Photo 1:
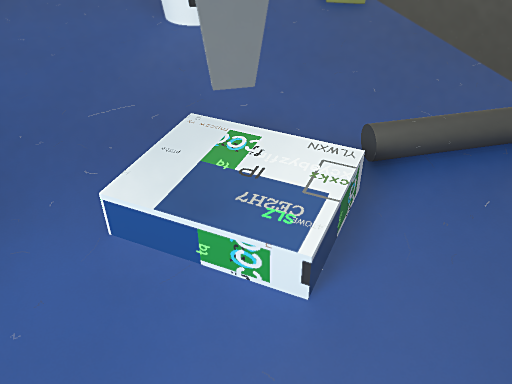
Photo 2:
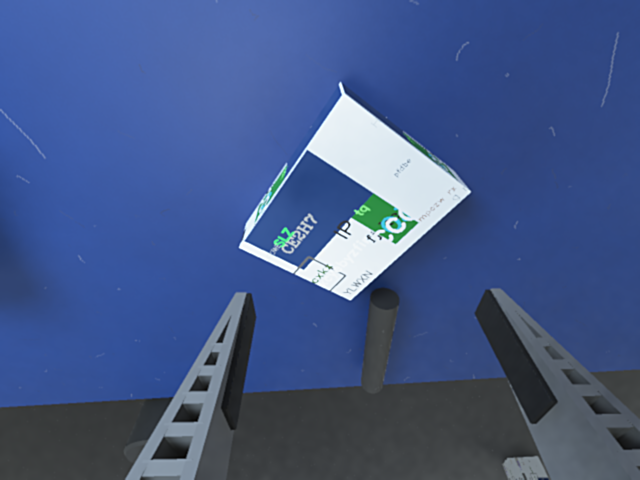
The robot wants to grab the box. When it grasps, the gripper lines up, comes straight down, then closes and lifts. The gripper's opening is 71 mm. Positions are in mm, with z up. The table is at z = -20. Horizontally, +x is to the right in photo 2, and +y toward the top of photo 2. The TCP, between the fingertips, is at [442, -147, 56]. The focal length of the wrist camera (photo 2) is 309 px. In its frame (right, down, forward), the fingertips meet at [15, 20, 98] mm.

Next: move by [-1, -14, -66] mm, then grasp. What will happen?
A finger hits the box on the way in.

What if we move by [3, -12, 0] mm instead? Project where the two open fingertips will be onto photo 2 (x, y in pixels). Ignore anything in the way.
[266, 327] and [476, 323]

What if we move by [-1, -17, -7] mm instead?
[260, 321] and [453, 317]

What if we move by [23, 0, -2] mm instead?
[327, 299] and [547, 296]

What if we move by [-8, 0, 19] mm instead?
[214, 362] and [481, 357]
